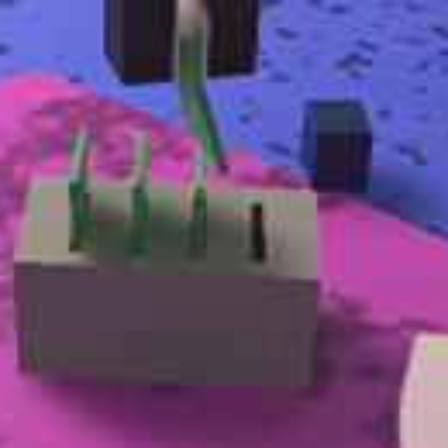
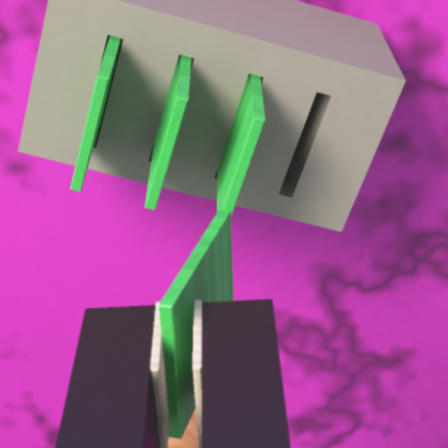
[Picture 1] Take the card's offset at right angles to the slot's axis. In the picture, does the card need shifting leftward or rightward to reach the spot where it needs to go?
It needs shifting rightward.
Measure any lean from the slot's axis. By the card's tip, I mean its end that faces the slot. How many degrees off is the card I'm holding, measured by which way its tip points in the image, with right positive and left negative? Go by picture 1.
16.9°
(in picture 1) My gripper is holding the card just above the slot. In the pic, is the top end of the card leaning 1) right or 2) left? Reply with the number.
2
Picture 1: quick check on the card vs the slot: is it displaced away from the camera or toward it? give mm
toward the camera, 14.0 mm
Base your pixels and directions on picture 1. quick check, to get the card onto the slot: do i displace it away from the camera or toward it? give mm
away from the camera, 14.0 mm
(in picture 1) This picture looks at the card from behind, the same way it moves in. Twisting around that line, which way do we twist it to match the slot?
Clockwise.
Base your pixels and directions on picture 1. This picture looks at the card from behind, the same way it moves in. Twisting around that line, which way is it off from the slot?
Counterclockwise.
